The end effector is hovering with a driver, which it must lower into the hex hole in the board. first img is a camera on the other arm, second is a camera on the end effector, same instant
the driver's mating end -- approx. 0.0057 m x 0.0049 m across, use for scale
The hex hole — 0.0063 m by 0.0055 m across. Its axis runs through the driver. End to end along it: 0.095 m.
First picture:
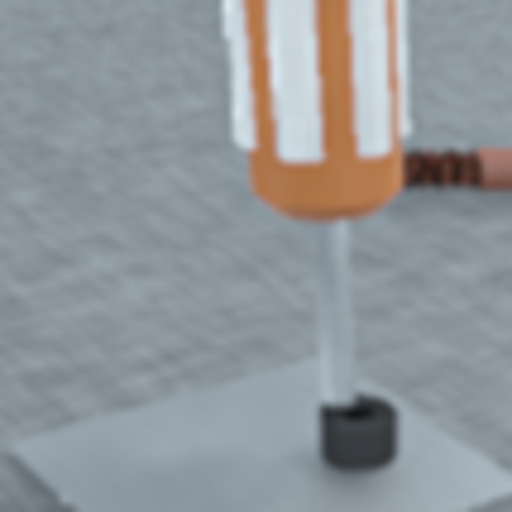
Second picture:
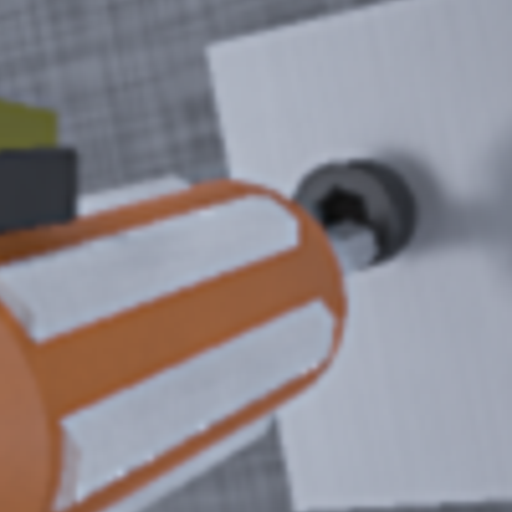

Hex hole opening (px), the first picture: x=358, y=410
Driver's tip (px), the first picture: x=339, y=400
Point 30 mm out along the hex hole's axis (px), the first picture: x=355, y=232
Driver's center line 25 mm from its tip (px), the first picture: x=330, y=251
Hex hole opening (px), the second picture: x=341, y=217
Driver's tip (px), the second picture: x=355, y=245
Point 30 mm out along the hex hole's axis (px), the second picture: x=236, y=237
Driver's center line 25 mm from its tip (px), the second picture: x=274, y=278
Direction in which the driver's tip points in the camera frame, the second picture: [0.55, -0.04, 0.84]
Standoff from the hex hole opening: 0.7 mm
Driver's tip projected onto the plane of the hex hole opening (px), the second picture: x=357, y=244
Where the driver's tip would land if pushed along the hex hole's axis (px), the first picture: x=340, y=404
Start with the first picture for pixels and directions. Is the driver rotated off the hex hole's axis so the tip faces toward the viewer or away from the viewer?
Toward
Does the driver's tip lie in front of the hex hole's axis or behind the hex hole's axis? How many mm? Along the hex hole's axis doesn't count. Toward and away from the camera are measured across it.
2.3 mm behind
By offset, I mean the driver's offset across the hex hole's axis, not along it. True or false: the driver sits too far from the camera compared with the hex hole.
True
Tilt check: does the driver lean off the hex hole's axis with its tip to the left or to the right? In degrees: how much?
2° right
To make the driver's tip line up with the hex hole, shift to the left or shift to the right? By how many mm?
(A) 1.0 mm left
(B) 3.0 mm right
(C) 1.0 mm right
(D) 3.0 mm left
B
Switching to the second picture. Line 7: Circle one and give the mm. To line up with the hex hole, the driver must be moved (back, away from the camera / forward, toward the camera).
Back, away from the camera, 1.1 mm
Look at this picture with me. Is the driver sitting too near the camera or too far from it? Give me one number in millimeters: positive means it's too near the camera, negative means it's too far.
+1.1 mm
